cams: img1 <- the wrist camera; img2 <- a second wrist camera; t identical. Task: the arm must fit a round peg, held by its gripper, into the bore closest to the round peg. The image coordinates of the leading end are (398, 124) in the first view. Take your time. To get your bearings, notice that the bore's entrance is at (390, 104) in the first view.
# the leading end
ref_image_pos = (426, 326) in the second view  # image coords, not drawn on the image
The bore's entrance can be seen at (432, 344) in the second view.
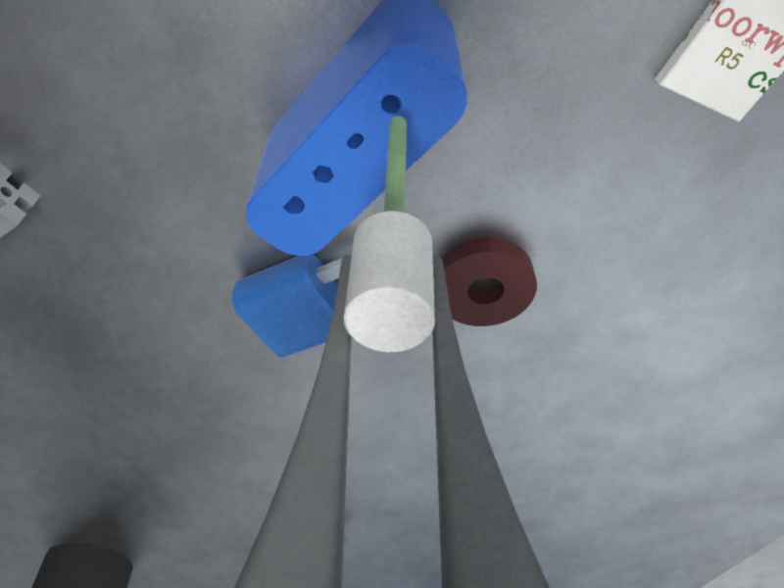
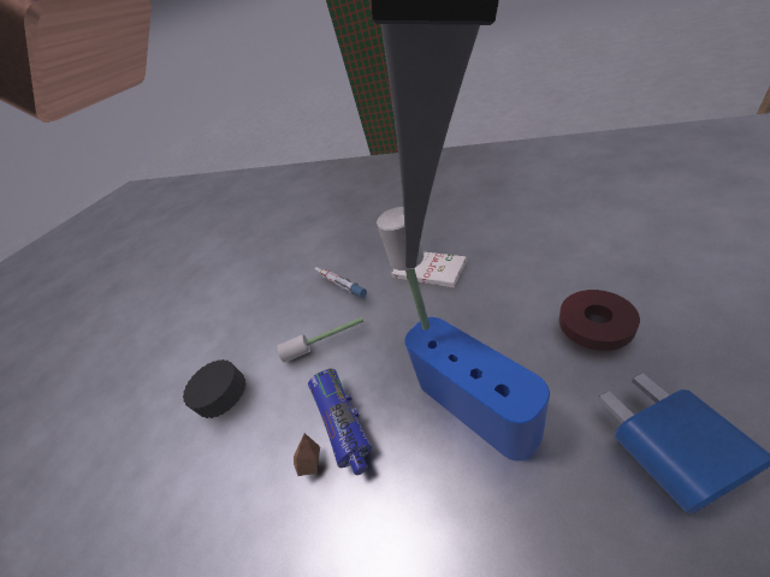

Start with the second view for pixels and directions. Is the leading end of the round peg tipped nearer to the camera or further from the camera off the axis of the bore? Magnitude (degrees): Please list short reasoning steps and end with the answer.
If it were straight, the round peg would be seen about 40° from end-on
It's seen about 39° from end-on
Its rear end leans 40 - 39 = 1° nearer to the camera, so its leading end points further from the camera
Final answer: further, 1°
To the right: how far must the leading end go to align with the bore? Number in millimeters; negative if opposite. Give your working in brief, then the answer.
Leading end at (426, 326), bore at (432, 344)
Gap along the axis ≈ 13.5 mm
Pushed straight in, it lands at (430, 341)
Its miss has a component of 1.4 px to the left
Scale that way ≈ 1.77 px/mm
Offset = 1.4 / 1.77 = 0.8 mm
Final answer: 0.8
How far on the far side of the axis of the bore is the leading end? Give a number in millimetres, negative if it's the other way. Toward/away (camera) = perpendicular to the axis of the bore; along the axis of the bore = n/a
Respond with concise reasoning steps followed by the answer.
The second view: leading end at (426, 326), bore at (432, 344)
The first view: leading end at (398, 124), bore at (390, 104)
Let g be the gap along the axis, d the offset away from the second view's camera, and s the offset to the right in the second view
s ≈ -0.8 mm
In the second view it looks 9.9 mm out along the axis: 0.6 g + 0.8 d = 9.9
In the first view it looks 2.0 mm across the axis (right is positive): 0.98 d + 0.21 s = 2.0
Solving: g = 13.6 mm, d = 2.2 mm
Final answer: 2.2
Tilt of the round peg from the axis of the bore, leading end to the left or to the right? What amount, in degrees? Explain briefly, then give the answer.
Leading end at (426, 326)
50 mm back along its center line: (406, 258)
If it were straight, that would be at (407, 256)
The difference has a component of 0.9 px to the left
At about 2.28 px/mm, that's 0.9 / 2.28 = 0.4 mm
Its rear end leans asin(0.4 / 50) = 0° that way
Final answer: 0°
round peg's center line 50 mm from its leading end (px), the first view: (392, 244)
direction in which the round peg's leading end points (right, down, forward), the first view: [0.03, -0.68, 0.74]
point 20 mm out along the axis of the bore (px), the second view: (426, 322)
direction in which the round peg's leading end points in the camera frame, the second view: [0.26, 0.68, 0.69]
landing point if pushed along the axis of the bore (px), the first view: (397, 100)
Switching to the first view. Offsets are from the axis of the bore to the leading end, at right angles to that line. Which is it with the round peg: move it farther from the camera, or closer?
Move it farther from the camera, 1.2 mm.
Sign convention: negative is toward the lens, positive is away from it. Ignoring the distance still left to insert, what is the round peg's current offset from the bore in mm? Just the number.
-1.2
